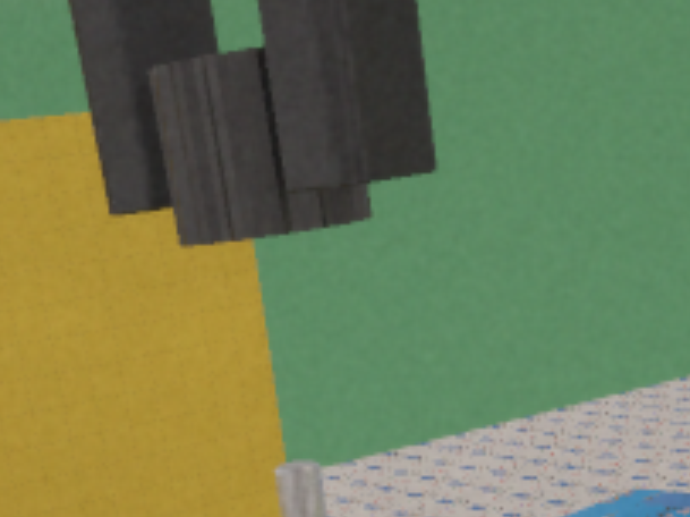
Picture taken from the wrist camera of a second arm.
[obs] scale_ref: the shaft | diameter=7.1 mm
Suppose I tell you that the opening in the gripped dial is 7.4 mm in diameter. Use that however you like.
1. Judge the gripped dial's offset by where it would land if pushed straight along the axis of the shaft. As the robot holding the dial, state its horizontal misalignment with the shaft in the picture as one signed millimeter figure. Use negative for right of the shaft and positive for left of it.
-2.0 mm
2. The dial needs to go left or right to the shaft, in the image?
Left
